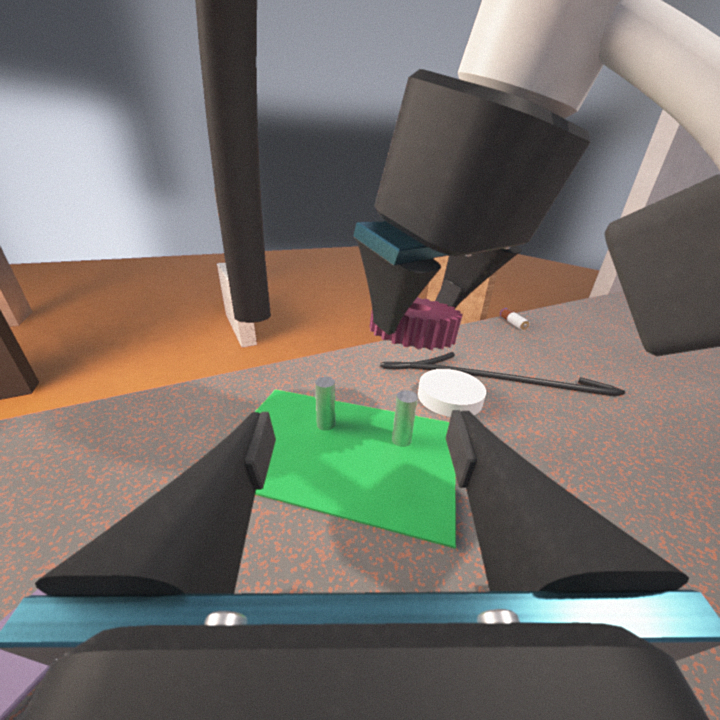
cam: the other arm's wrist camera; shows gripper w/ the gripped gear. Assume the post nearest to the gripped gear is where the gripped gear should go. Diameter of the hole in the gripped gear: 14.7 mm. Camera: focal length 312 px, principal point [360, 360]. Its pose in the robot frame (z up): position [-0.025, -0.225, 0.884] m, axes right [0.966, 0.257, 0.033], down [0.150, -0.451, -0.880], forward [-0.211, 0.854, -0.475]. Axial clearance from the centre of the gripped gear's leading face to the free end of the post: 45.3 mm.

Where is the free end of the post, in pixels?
[407, 396]

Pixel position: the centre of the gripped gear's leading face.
[412, 332]

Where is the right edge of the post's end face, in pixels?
[417, 397]

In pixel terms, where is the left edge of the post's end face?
[396, 394]

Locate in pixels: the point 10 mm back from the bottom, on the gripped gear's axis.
[415, 315]

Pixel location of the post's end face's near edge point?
[406, 402]

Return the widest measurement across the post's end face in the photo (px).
21 px

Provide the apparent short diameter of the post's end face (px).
12 px

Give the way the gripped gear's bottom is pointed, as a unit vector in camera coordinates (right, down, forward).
[-0.12, 0.90, 0.42]

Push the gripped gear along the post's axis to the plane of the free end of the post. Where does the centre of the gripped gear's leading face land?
[404, 398]

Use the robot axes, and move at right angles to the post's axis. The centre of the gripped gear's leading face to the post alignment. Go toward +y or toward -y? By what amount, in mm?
+y, 3.5 mm

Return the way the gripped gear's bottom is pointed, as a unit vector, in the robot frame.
[-0.06, -0.08, -0.99]

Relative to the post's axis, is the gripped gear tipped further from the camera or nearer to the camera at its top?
further

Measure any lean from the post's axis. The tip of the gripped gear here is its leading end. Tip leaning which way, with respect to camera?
Toward the camera.

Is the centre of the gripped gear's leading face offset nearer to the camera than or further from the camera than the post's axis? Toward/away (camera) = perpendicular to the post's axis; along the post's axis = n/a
nearer

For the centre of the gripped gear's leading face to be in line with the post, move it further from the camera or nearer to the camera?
further

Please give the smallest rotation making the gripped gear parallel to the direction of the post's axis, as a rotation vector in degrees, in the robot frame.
[5, -4, 0]

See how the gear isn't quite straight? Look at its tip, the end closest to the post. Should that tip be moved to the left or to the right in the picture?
Right

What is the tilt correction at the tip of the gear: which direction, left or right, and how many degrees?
Right, 4°

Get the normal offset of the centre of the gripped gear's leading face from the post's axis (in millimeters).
3.8 mm
